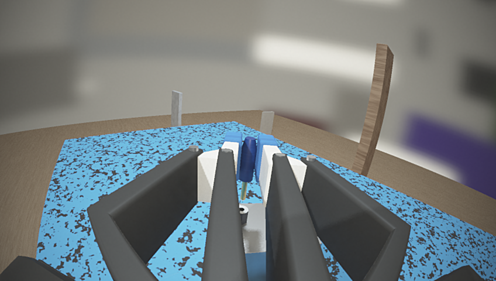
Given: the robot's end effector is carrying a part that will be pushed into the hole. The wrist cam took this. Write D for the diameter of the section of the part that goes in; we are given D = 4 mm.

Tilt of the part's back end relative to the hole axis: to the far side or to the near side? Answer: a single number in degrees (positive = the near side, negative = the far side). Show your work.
If it were straight, the part would be seen about 55° from end-on
It's seen about 55° from end-on
Its back end leans 55 - 55 = 0°
So: 0
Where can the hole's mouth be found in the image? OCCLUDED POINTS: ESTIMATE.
[241, 209]
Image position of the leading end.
[242, 199]
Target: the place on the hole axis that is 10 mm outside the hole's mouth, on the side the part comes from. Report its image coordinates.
[242, 198]
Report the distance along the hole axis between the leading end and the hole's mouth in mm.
9.5 mm
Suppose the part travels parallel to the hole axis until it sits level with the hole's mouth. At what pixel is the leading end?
[241, 209]
